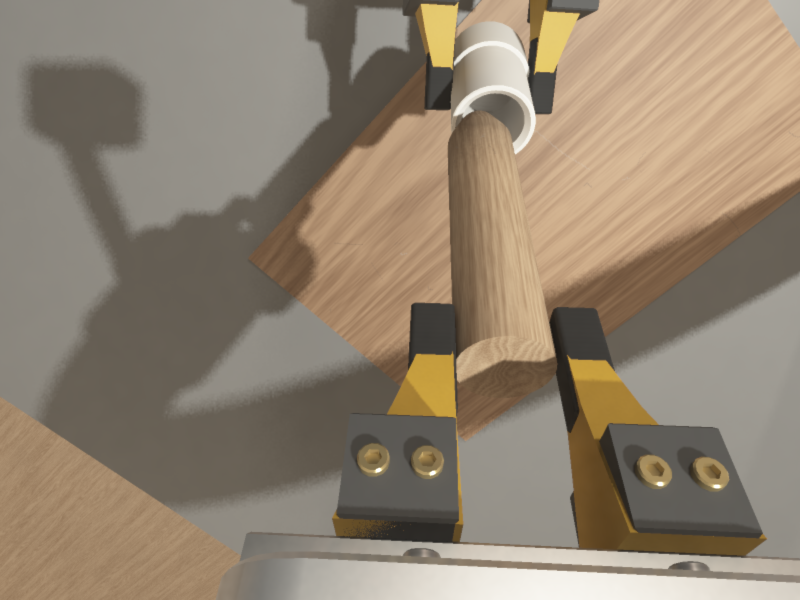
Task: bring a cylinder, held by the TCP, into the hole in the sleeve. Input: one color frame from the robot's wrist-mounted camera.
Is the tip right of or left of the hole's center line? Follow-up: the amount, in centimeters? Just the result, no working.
0.53 cm left
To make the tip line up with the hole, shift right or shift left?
right
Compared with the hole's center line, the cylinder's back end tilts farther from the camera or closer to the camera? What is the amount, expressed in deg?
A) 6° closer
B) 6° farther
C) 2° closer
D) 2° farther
C
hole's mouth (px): x=492, y=126
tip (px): x=477, y=128
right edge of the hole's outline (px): x=525, y=121
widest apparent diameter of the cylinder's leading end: 38 px
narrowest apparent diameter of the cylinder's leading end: 34 px
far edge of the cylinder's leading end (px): x=479, y=145
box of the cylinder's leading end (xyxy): [458, 110, 496, 145]
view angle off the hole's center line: 30°
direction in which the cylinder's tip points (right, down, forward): [0.05, -0.71, 0.70]
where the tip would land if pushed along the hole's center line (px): x=477, y=126
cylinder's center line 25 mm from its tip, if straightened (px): x=480, y=169
